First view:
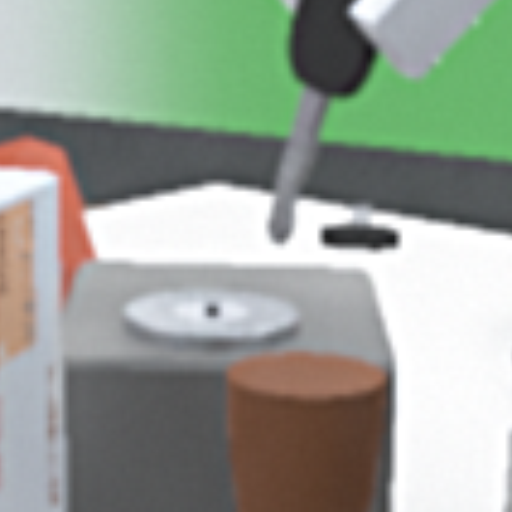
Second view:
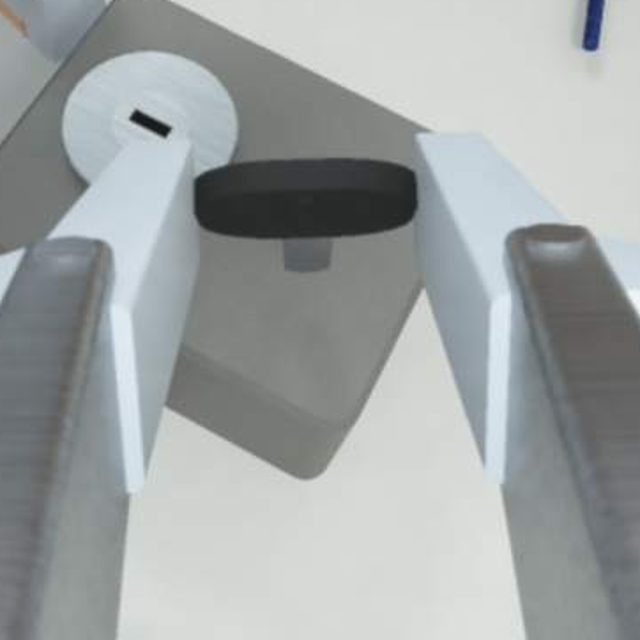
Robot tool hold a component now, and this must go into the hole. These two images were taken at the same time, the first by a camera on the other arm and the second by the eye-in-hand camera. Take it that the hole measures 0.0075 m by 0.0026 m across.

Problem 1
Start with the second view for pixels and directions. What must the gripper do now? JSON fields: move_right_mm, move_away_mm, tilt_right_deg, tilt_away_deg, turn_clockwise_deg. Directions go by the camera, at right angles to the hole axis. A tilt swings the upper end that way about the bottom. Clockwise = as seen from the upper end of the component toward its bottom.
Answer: {"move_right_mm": -28.0, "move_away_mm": 25.3, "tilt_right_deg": 6, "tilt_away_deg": 13, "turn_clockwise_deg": 29}
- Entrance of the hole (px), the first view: (211, 311)
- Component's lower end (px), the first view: (275, 245)
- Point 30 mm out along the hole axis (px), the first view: (212, 136)
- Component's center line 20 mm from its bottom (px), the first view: (304, 143)
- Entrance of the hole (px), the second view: (150, 123)
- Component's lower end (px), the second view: (306, 265)
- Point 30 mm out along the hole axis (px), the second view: (146, 18)
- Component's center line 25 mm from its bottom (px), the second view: (305, 233)
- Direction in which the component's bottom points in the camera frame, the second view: [0.01, 0.23, 0.97]
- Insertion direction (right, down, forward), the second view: [-0.11, 0.44, 0.89]
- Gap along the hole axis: 0.4 cm
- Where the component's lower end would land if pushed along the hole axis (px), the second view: (303, 274)
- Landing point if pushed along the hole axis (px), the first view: (275, 266)
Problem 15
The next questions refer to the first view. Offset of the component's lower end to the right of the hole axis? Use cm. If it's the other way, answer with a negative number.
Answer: 1.2
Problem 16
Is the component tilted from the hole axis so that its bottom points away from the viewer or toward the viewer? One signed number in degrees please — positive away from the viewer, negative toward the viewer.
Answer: 0
